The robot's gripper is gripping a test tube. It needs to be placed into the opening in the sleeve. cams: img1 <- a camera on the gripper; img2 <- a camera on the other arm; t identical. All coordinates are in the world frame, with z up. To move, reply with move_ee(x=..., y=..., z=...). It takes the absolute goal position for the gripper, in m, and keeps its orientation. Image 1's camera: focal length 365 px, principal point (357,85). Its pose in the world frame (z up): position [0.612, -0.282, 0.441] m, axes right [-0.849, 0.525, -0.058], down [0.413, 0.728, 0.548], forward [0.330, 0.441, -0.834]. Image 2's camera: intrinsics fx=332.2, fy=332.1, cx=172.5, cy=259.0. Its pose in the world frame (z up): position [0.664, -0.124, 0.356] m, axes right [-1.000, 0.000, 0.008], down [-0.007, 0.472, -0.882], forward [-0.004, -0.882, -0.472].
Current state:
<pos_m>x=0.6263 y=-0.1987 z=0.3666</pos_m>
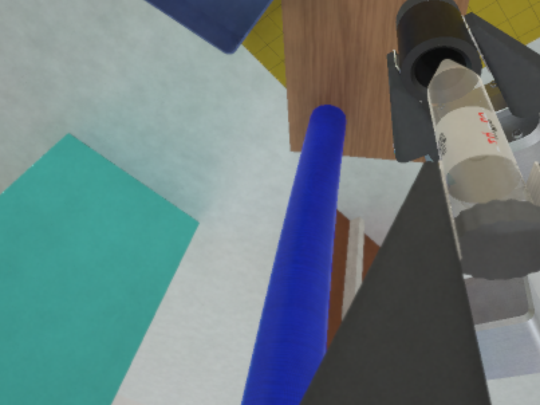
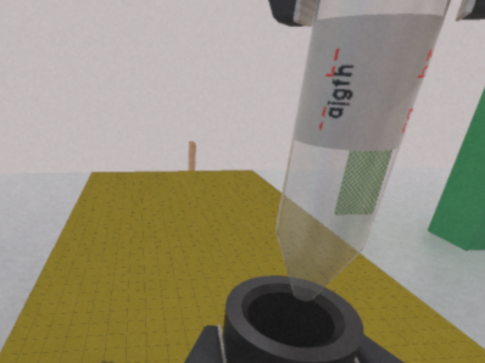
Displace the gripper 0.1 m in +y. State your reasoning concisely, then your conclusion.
Now at x=0.6263 y=-0.1987 z=0.3666
Move by x=0.0000 y=0.1000 z=0.0000
x: 0.6263 + 0.0000 = 0.6263
y: -0.1987 + 0.1000 = -0.0987
z: 0.3666 + 0.0000 = 0.3666
Answer: move_ee(x=0.6263, y=-0.0987, z=0.3666)
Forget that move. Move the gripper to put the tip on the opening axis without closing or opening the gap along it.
move_ee(x=0.6305, y=-0.1946, z=0.3664)
